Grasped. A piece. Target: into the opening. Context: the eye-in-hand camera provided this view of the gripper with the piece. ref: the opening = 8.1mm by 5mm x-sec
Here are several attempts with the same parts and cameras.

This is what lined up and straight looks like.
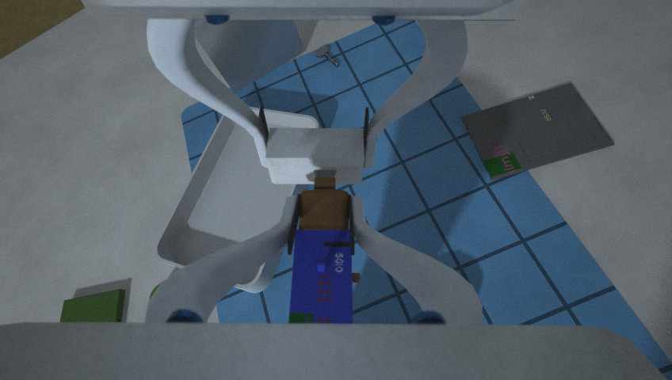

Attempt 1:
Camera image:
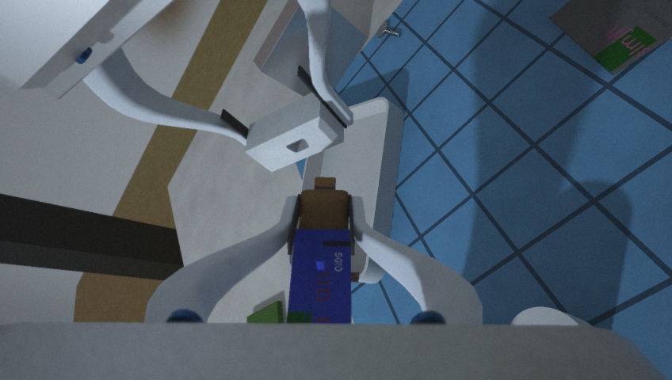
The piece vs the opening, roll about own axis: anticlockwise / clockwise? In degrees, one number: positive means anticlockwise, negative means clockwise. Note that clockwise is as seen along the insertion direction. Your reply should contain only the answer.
-33
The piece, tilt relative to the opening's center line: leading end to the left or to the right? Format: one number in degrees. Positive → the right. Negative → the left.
1
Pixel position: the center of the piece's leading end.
(325, 180)
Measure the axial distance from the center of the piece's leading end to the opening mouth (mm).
10.6 mm

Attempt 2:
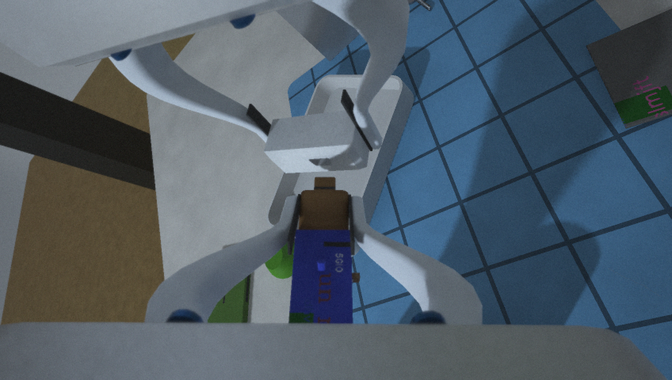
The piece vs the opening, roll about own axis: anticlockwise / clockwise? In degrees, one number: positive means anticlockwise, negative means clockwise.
-22
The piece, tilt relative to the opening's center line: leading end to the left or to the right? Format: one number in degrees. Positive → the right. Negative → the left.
-8
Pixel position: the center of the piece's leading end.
(325, 180)
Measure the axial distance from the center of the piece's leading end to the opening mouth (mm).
4.8 mm

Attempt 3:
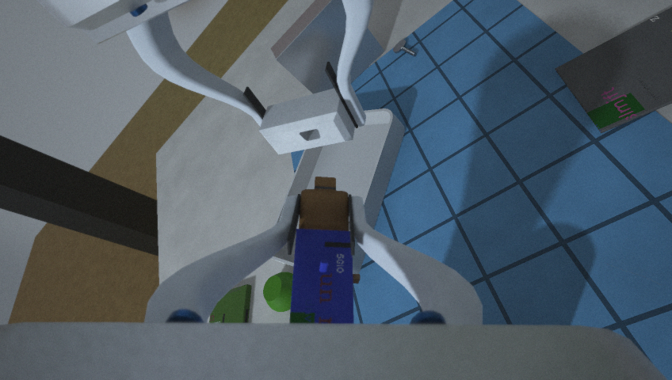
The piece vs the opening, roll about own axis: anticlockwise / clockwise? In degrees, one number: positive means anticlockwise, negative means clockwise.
-30
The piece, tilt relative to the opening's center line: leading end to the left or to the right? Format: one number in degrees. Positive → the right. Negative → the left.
-8
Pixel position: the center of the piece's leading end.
(325, 180)
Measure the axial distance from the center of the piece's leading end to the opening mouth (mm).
18.9 mm

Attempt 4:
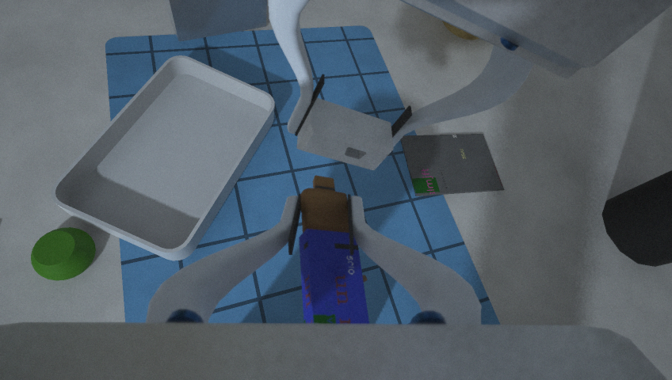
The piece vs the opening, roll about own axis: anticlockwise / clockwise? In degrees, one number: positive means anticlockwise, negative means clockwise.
-2
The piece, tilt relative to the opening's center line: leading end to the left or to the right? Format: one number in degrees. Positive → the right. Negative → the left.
-6
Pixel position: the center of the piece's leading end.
(322, 179)
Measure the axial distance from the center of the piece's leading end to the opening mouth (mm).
14.9 mm

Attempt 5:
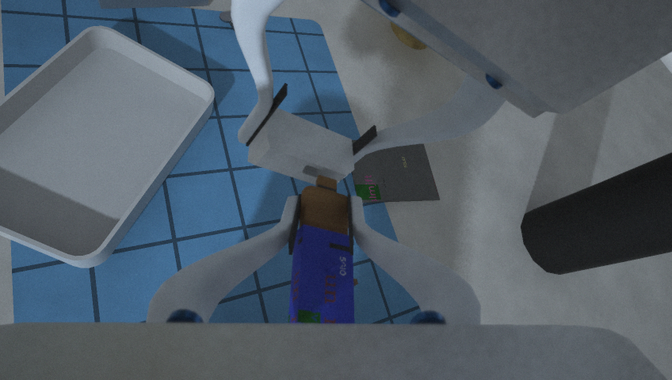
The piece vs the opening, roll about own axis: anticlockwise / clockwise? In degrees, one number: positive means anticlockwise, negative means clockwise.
7
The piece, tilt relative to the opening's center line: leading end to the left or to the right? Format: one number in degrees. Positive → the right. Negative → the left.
3
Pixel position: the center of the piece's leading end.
(325, 180)
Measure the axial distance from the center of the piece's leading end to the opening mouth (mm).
2.0 mm
